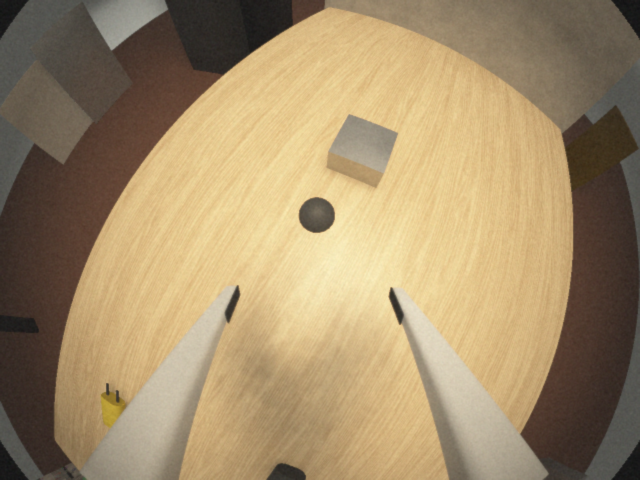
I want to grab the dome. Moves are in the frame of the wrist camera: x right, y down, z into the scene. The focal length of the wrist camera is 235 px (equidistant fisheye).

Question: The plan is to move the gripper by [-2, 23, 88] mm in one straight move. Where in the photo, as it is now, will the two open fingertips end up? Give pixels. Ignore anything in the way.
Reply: [269, 294] and [359, 295]

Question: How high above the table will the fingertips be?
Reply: -5 mm

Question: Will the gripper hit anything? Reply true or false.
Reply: true
